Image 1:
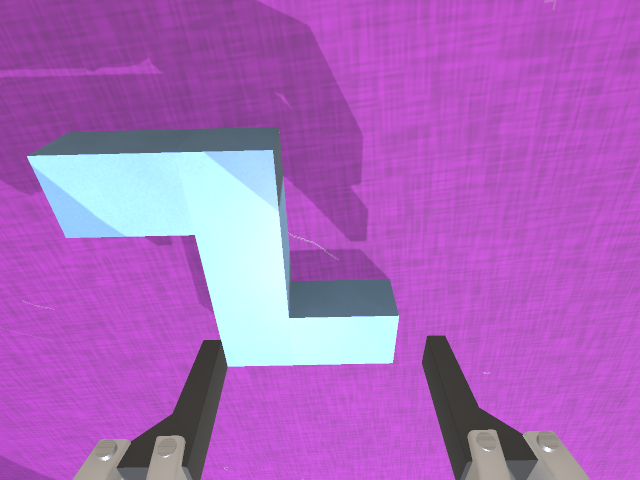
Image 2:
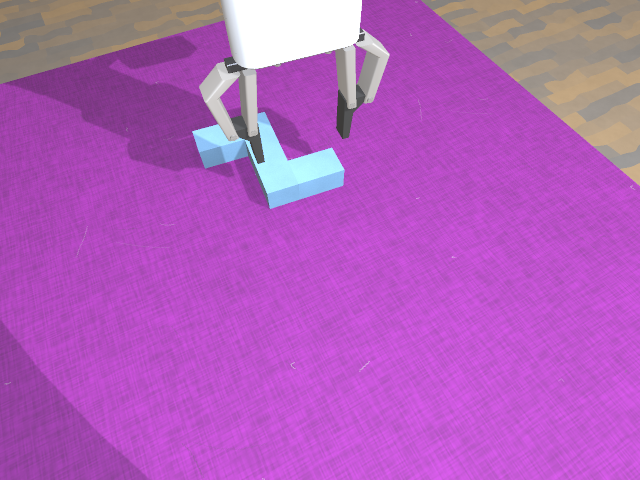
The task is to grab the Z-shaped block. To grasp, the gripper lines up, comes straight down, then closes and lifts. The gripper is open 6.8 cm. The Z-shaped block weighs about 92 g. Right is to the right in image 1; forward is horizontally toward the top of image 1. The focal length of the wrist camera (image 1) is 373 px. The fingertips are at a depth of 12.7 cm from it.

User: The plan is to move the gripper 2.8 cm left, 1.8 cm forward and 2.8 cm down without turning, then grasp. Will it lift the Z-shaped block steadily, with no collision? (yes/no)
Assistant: yes

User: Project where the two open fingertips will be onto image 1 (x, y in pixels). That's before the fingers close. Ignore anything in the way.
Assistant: (159, 263) and (339, 259)

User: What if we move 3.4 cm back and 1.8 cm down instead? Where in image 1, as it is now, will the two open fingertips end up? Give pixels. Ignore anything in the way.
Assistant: (245, 372) and (402, 369)
